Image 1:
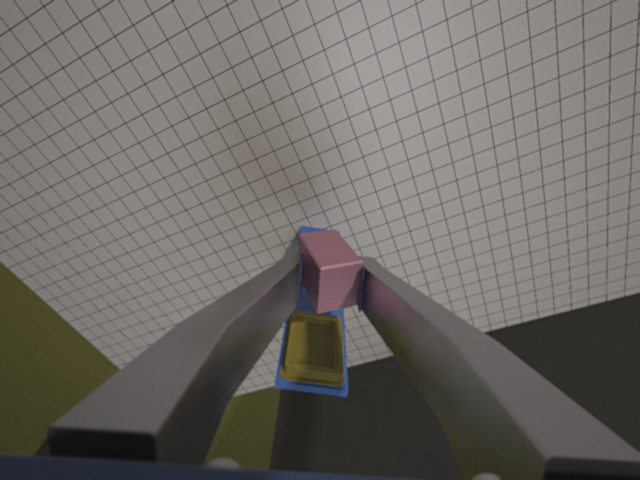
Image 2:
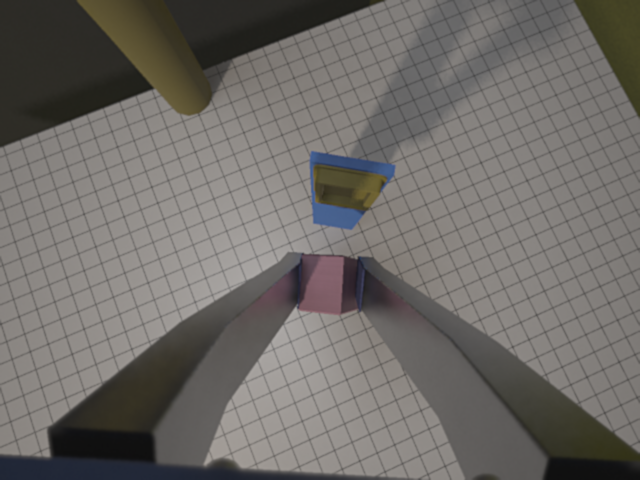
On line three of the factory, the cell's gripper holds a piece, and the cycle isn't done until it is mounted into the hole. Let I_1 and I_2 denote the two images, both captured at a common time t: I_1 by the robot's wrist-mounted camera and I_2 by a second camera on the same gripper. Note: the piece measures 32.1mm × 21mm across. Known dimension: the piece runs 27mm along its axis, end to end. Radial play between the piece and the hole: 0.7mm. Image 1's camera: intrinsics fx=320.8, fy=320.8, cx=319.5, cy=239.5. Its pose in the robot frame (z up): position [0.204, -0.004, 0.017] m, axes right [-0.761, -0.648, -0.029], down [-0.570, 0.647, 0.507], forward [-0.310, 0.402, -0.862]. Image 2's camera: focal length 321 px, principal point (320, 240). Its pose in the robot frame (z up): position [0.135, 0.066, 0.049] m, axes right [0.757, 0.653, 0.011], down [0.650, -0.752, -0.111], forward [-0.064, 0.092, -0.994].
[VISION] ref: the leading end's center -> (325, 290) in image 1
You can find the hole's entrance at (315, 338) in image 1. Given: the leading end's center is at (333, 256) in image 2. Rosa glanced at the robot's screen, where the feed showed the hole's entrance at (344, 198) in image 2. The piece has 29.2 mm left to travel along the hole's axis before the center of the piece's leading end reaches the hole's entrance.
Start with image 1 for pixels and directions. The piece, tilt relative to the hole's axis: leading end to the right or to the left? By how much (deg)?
Right, 6°
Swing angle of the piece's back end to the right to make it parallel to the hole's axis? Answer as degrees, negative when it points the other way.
+6
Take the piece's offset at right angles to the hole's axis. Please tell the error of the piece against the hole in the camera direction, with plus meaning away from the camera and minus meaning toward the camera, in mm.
+7 mm
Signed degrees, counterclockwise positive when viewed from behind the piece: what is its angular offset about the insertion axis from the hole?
+22
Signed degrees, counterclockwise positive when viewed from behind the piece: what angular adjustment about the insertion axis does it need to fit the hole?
-22
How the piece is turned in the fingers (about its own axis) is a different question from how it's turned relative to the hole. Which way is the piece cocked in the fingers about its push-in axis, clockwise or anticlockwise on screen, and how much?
anticlockwise, 22°
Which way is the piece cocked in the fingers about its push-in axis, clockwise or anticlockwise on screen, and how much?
anticlockwise, 22°
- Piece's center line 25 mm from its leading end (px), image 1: (328, 249)
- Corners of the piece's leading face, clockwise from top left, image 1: (299, 276), (331, 270), (354, 305), (318, 313)
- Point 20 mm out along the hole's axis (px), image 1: (321, 312)
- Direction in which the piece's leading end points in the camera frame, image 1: [-0.06, 0.86, 0.50]
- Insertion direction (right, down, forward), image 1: [-0.16, 0.85, 0.50]
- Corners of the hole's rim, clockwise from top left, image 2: (322, 185), (372, 193), (361, 209), (321, 202)
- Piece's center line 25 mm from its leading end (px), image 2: (330, 306)
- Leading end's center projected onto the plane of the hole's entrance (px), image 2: (342, 201)
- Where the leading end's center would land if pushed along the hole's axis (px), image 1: (316, 329)
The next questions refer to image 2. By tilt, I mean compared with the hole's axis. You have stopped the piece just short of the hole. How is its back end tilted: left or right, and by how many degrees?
Right, 6°
